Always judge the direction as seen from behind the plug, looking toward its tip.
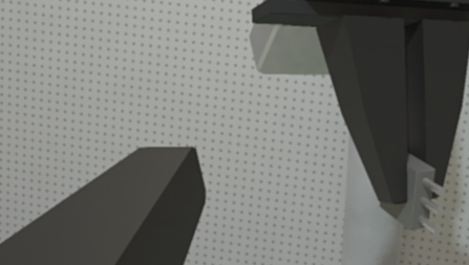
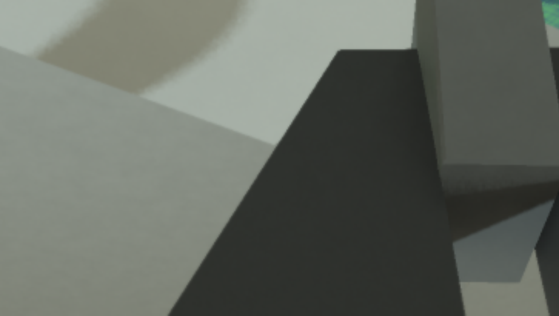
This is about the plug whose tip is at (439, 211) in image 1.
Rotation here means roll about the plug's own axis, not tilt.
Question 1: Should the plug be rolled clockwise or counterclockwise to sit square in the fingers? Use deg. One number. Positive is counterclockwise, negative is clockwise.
+1.5
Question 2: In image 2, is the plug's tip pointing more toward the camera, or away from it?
away
